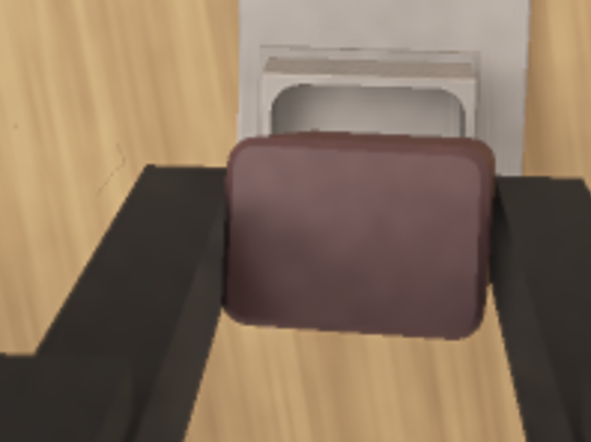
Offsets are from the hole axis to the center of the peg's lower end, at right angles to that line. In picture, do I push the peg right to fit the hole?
No
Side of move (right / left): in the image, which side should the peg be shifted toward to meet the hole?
Left
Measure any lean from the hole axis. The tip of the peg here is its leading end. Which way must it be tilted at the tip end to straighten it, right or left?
left
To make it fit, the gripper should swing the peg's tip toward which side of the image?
Left
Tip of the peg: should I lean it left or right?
Left.
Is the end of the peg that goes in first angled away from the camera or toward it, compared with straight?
away
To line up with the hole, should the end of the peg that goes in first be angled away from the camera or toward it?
toward
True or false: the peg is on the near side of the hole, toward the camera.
True
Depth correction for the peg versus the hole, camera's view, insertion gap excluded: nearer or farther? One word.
farther
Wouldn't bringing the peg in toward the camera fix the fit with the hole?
No
